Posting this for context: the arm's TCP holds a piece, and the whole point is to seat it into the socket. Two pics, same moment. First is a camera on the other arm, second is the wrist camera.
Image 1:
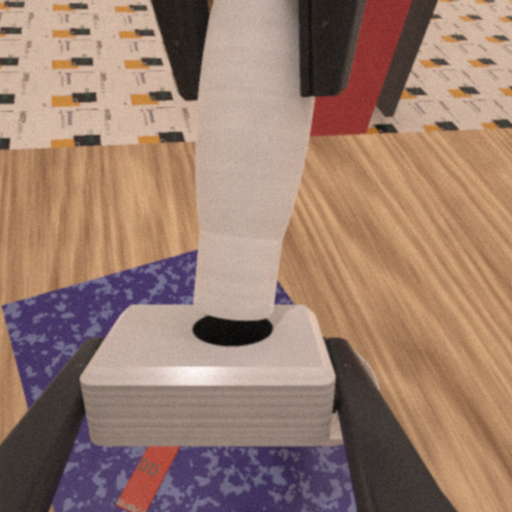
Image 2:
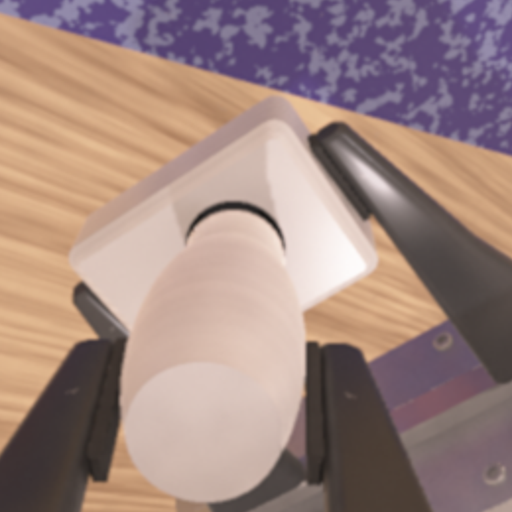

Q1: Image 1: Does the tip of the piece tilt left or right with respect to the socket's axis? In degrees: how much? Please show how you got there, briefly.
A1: Tip at (233, 309)
50 mm back along its center line: (262, 46)
If it were straight, that would be at (228, 32)
The difference has a component of 35.4 px right
At about 5.73 px/mm, that's 35.4 / 5.73 = 6.2 mm
Its tail end leans asin(6.2 / 50) = 7° that way, so its tip points left
So: 7 deg left
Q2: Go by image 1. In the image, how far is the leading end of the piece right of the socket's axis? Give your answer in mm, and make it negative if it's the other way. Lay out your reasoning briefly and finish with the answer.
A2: Tip at (233, 309), socket at (232, 327)
Gap along the axis ≈ 4.3 mm
Pushed straight in, it lands at (233, 327)
Its miss has a component of 0.4 px right
Scale that way ≈ 4.65 px/mm
Offset = 0.4 / 4.65 = 0.1 mm
So: 0.1
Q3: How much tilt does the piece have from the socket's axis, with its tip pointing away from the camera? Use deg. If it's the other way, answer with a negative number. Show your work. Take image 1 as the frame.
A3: If it were straight, the piece would be seen about 67° from end-on
It's seen about 75° from end-on
Its tail end leans 75 - 67 = 8° away from the camera, so its tip points towards the camera
So: -8
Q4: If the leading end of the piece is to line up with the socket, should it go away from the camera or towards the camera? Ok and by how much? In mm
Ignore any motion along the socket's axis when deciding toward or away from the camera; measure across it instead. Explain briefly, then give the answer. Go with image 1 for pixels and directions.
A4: Image 1: tip at (233, 309), socket at (232, 327)
Image 2: tip at (234, 257), socket at (235, 246)
Let g be the gap along the axis, d the offset away from image 1's camera, and s the offset to the right in image 1
s ≈ 0.1 mm
In image 1 it looks 3.8 mm out along the axis: 0.9 g + 0.44 d = 3.8
In image 2 it looks 1.9 mm out along the axis: 0.45 g - 0.64 d - 0.62 s = 1.9
Solving: g = 4.3 mm, d = -0.1 mm
So: 0.1 mm away
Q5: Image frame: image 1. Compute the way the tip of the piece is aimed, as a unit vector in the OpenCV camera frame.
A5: [-0.12, 0.96, 0.25]
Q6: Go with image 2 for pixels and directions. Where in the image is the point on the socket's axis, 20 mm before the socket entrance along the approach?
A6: (228, 304)
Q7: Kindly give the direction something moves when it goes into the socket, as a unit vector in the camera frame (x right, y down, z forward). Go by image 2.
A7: [-0.01, -0.52, 0.86]
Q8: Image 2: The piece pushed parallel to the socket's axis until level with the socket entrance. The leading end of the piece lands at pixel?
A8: (235, 246)
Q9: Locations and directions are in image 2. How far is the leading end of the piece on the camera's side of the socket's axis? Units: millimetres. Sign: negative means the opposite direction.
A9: 0.0
